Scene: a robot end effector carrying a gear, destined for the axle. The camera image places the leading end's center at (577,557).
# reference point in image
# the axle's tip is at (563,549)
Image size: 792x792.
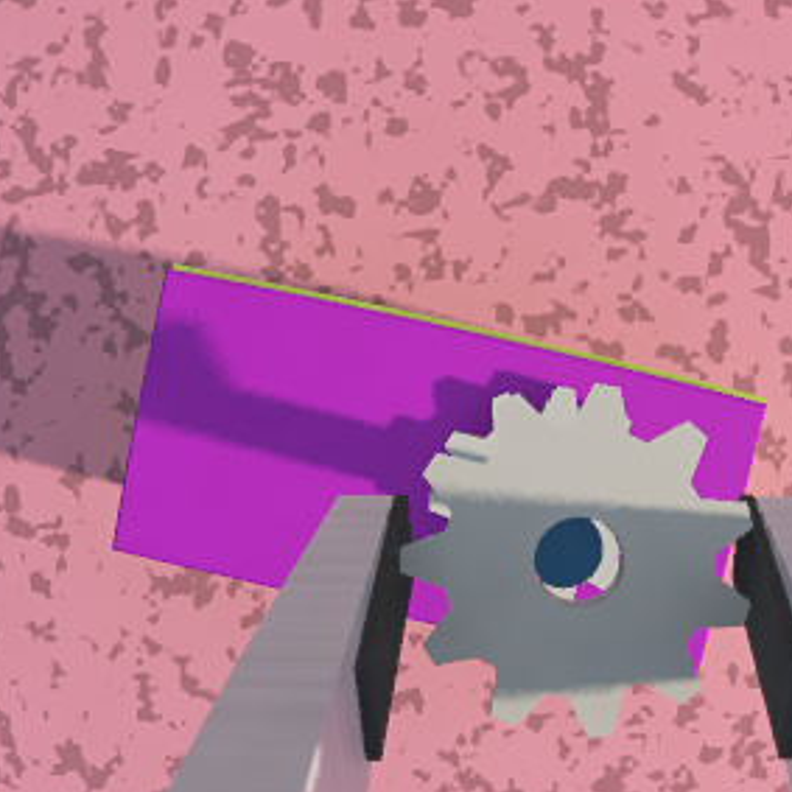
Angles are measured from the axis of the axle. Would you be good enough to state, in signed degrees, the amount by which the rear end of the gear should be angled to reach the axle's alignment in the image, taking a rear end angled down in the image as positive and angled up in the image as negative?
+5.3°
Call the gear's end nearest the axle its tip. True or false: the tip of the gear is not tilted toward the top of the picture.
True
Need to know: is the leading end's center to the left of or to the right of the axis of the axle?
Right
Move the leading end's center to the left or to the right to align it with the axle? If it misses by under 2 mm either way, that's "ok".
ok
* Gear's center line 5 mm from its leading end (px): (578,560)
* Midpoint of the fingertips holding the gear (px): (574,535)
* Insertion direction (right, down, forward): [-0.04, -0.16, 0.99]
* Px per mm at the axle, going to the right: 8.5
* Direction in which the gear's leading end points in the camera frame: [0.00, -0.07, 1.00]
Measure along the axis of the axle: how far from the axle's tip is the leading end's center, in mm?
Hard to tell from nearly end-on: roughly 2 to 16 mm. A look from the side would settle it.
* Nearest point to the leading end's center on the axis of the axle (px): (566,556)
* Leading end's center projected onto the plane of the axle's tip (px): (573,550)
